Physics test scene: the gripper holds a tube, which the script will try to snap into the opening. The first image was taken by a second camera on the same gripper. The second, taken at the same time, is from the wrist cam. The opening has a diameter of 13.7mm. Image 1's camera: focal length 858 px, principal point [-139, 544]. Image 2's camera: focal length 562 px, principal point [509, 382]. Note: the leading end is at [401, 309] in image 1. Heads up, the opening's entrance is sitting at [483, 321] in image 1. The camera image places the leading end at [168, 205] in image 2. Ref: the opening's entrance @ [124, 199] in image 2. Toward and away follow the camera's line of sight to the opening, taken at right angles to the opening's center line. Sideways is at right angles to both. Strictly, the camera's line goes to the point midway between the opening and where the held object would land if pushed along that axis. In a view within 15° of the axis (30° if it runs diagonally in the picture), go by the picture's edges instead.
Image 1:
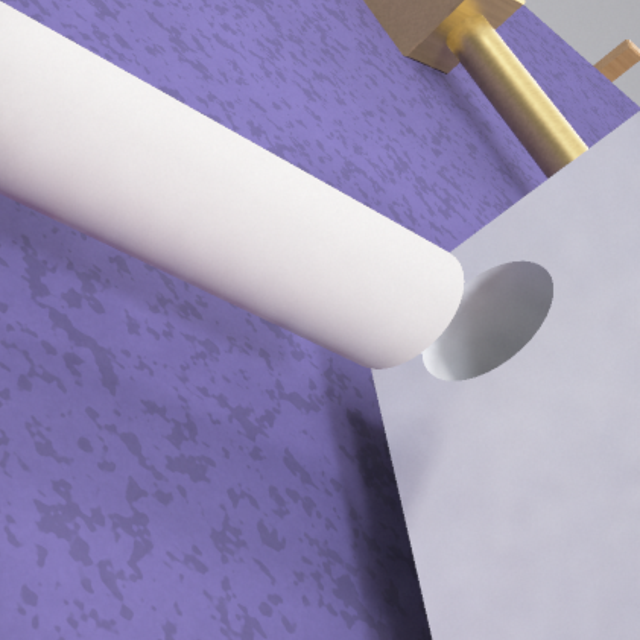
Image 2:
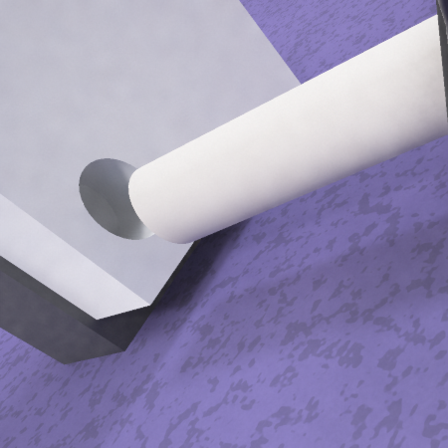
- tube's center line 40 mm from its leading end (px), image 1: [96, 152]
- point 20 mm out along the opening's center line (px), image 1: [344, 233]
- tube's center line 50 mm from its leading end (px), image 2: [417, 89]
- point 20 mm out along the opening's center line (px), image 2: [198, 167]
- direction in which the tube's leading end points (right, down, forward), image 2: [-0.91, 0.20, 0.38]
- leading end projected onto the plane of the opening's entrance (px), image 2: [141, 216]
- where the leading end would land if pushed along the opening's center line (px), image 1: [451, 341]
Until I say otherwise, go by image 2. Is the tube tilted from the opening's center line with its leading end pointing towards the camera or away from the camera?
towards
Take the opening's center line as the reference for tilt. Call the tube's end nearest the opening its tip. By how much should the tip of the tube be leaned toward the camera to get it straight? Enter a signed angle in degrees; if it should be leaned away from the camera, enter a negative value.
-6°
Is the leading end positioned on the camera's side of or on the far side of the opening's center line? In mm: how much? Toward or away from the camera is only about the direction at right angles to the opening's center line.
far side, 1 mm
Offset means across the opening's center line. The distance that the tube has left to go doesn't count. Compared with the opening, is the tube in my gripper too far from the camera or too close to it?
It's too far from the camera.
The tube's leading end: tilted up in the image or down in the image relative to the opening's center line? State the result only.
down
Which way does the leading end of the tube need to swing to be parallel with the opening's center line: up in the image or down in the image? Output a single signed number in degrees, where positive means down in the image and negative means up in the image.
-2
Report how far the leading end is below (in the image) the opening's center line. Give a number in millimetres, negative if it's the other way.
3
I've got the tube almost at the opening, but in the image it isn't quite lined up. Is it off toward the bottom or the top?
bottom
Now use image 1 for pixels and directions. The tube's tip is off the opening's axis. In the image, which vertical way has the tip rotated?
Up
